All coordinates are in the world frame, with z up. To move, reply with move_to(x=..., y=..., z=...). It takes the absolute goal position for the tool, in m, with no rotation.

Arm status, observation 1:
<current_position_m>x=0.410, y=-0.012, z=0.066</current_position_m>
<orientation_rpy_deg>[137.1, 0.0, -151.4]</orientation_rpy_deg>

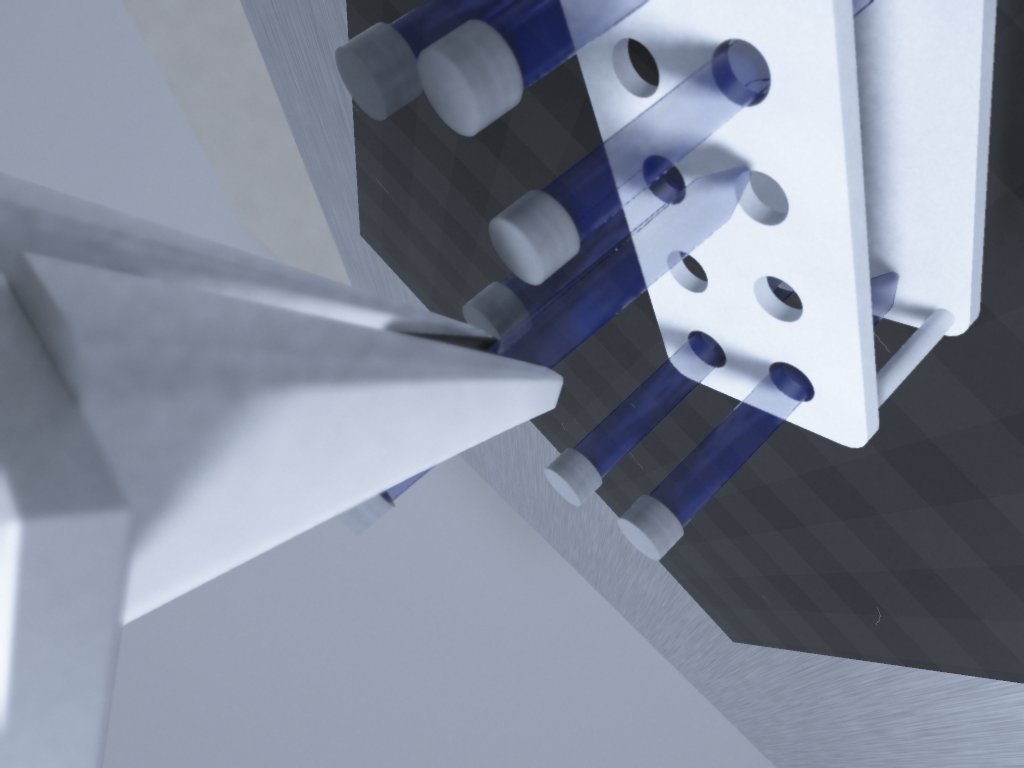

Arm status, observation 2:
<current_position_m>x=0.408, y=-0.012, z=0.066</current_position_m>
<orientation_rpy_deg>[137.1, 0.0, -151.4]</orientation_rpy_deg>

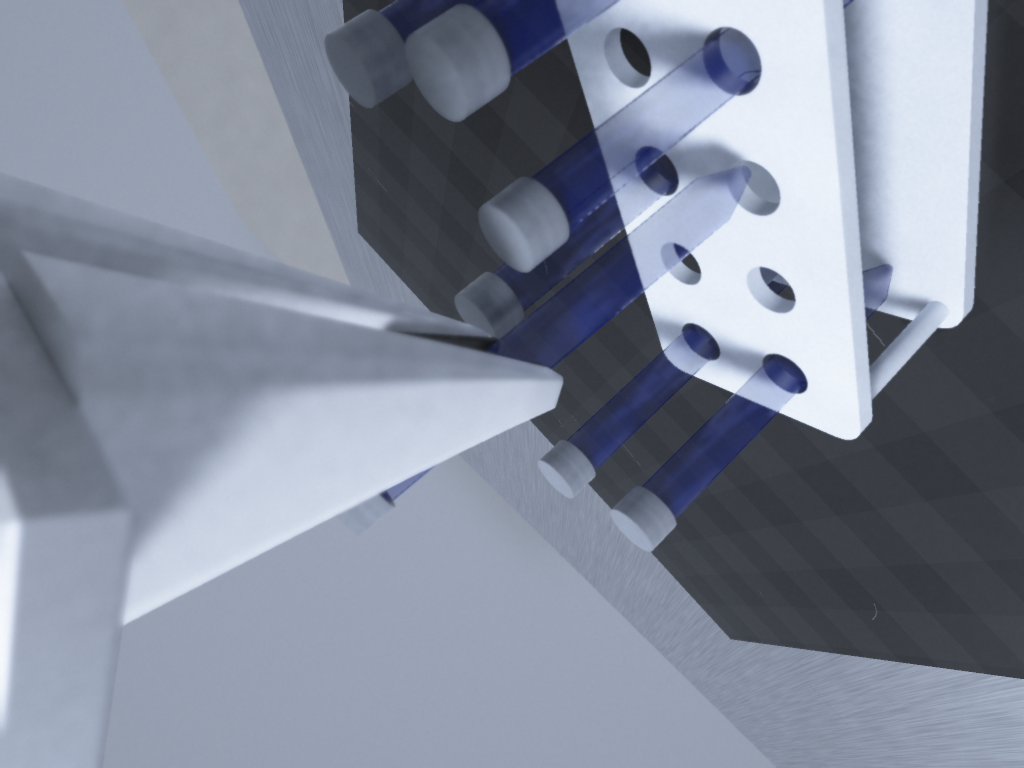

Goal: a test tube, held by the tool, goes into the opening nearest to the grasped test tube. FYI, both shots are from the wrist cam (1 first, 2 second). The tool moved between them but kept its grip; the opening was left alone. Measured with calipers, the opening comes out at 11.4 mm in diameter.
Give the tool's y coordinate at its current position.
-0.012

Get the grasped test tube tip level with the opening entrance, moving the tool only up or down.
move_to(x=0.408, y=-0.012, z=0.064)

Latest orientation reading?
[137.1, 0.0, -151.4]
